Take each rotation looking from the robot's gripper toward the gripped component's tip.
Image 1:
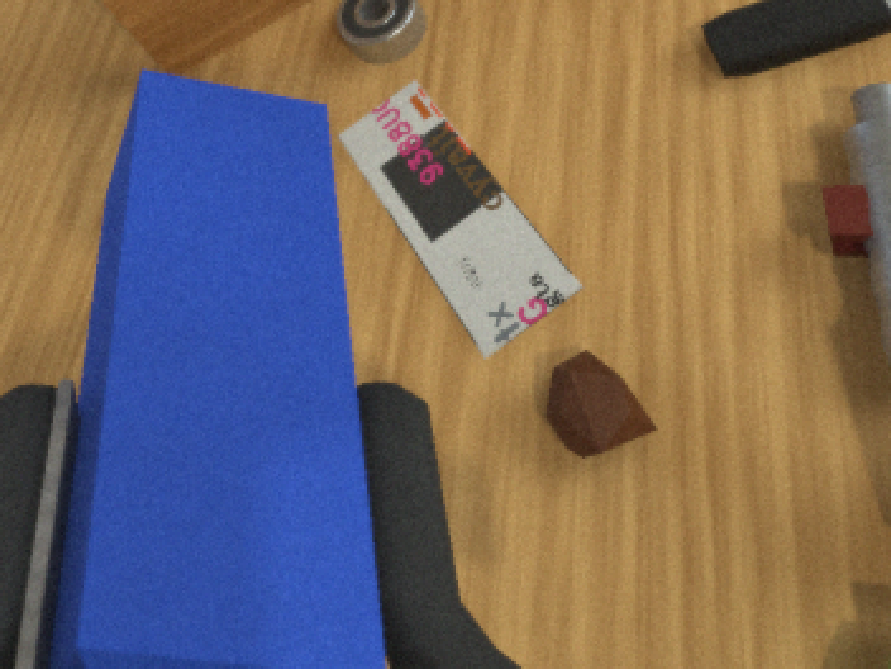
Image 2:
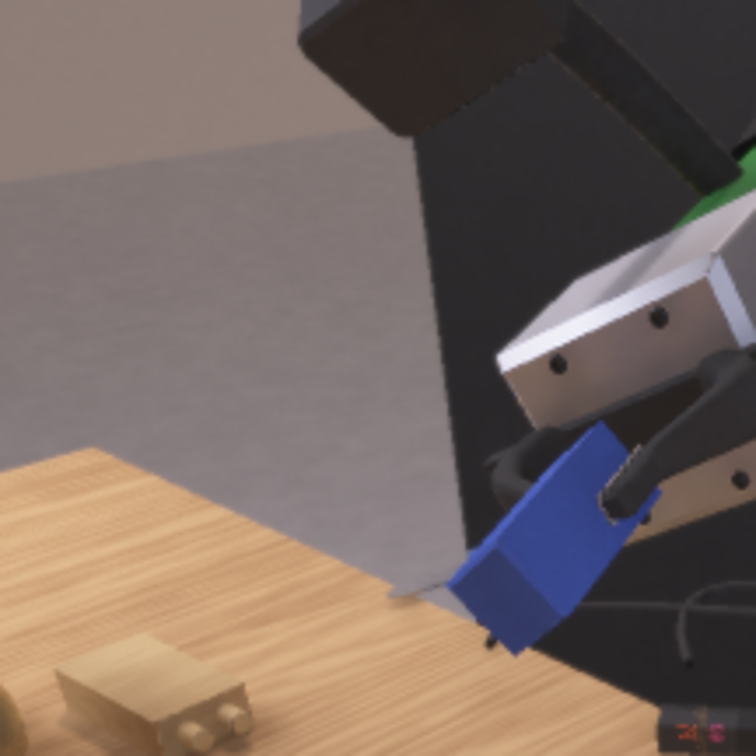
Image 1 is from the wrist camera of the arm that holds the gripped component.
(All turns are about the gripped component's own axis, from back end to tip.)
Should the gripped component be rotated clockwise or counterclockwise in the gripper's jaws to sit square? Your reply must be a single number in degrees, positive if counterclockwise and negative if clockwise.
15
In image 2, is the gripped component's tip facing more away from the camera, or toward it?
Toward
